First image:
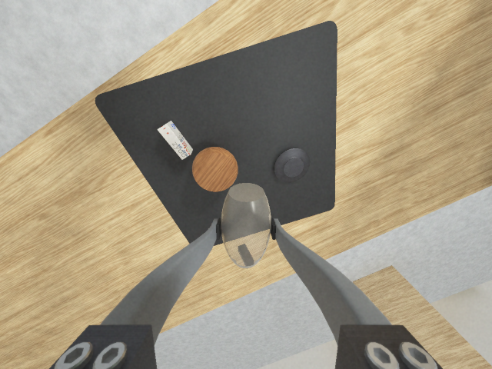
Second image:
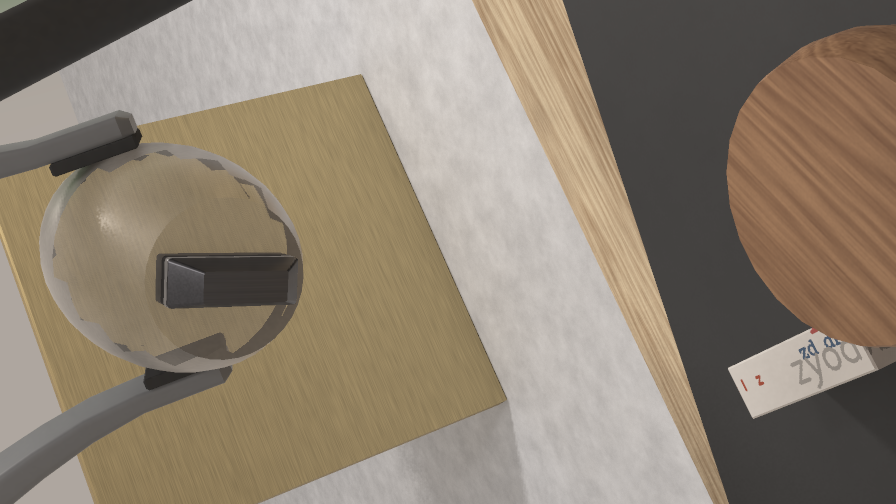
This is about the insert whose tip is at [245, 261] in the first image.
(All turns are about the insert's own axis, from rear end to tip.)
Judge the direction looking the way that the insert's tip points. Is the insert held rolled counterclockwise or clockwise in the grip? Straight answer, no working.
counterclockwise
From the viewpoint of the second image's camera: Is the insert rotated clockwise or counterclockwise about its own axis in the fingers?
clockwise
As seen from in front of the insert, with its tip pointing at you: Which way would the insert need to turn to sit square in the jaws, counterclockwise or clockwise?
counterclockwise
